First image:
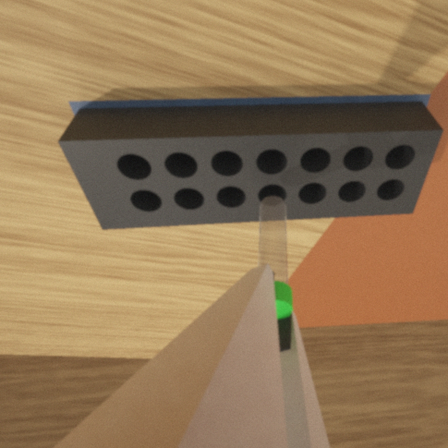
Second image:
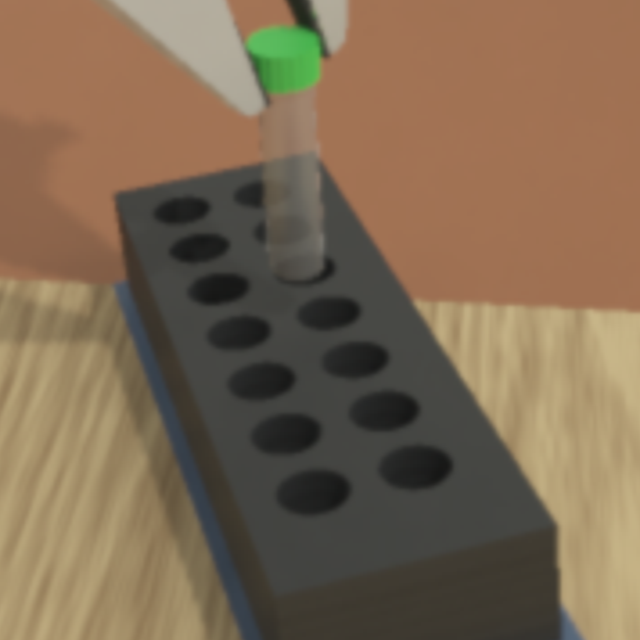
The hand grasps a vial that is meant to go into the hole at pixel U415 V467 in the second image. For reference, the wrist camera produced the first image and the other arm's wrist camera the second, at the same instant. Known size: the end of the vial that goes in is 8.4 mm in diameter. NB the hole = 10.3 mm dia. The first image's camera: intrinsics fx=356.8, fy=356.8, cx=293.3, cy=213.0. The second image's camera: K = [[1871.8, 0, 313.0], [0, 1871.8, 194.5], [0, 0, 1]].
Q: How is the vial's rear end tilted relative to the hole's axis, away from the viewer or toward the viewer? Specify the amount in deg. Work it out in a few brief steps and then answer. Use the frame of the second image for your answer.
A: Tip at x=297, y=267
30 mm back along its center line: x=285, y=95
If it were straight, that would be at x=277, y=90
The difference has a component of 4.8 px toward the viewer
At about 2.85 px/mm, that's 4.8 / 2.85 = 1.7 mm
Its rear end leans asin(1.7 / 30) = 3° that way, so its tip points away from the viewer
Final answer: 3° toward
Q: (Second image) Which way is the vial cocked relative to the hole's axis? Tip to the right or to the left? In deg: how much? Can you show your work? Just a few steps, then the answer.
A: Tip at x=297, y=267
30 mm back along its center line: x=285, y=95
If it were straight, that would be at x=277, y=90
The difference has a component of 7.8 px to the right
At about 6.85 px/mm, that's 7.8 / 6.85 = 1.1 mm
Its rear end leans asin(1.1 / 30) = 2° that way, so its tip points to the left
Final answer: 2° left
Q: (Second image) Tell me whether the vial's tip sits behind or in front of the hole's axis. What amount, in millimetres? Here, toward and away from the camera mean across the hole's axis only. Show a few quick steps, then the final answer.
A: The second image: tip at x=297, y=267, hole at x=415, y=467
The first image: tip at x=273, y=204, hole at x=146, y=201
Let g be the gap along the axis, d the offset away from the second image's camera, and s the offset to the right in the second image
s ≈ -14.2 mm
In the second image it looks 31.6 mm out along the axis: 0.81 g + 0.59 d + 0.02 s = 31.6
In the first image it looks 37.6 mm across the axis (right is positive): 0.98 d + 0.2 s = 37.6
Solving: g = 9.3 mm, d = 41.3 mm
Final answer: 41.3 mm behind
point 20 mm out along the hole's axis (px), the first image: x=133, y=245
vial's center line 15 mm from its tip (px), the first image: x=272, y=239
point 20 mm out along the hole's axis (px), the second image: x=405, y=343
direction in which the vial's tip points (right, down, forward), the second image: [0.05, 0.86, 0.51]
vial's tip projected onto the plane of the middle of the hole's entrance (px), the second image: x=303, y=319
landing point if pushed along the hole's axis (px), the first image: x=271, y=186
